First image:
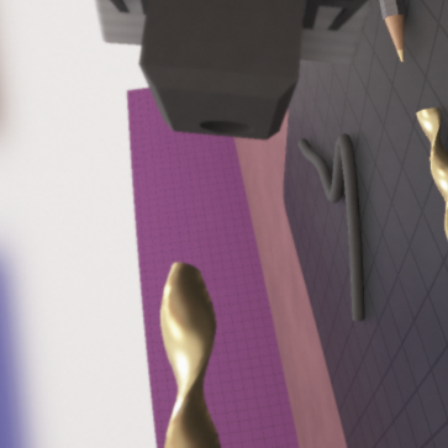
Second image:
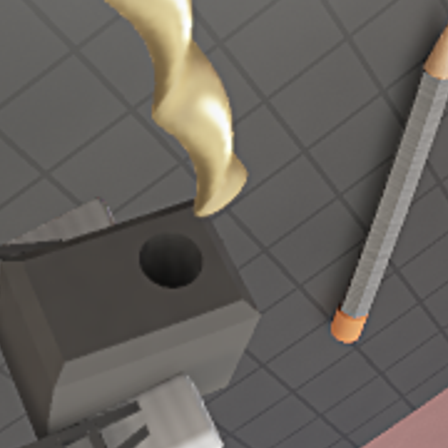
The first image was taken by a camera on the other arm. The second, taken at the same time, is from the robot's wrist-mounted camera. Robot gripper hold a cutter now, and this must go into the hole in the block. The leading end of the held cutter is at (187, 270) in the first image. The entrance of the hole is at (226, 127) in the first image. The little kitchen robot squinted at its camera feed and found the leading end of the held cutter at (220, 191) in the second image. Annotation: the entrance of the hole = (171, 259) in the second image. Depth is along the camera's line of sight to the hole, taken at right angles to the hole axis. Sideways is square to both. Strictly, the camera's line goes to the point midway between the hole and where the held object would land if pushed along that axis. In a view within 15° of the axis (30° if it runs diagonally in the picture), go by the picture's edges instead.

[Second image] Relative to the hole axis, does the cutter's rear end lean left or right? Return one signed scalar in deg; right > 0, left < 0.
-20.1

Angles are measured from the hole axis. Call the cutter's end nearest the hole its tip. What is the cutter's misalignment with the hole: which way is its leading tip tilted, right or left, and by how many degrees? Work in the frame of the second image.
Right, 20.1 degrees

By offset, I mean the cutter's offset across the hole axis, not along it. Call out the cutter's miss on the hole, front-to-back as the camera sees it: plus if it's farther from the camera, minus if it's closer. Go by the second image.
-2.1 mm

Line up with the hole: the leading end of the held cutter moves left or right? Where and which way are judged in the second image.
Left

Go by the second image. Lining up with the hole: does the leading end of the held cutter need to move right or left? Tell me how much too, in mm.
3.2 mm left
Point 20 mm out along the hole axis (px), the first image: (212, 264)
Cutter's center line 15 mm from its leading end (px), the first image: (190, 373)
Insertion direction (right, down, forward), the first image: [0.10, -0.97, 0.21]
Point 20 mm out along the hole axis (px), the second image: (196, 173)
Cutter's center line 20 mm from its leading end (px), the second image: (181, 84)
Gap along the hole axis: 21.2 mm
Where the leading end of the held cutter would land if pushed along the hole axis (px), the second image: (190, 281)
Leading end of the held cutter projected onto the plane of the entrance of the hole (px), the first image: (202, 126)

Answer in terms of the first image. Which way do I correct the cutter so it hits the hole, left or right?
right

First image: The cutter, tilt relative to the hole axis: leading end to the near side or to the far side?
Far side

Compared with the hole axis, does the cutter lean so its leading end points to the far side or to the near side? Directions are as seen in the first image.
Far side

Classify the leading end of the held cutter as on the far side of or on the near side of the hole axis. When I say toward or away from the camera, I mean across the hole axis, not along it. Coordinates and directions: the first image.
Far side

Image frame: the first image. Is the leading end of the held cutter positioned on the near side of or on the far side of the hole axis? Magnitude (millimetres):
1.2 mm to the far side
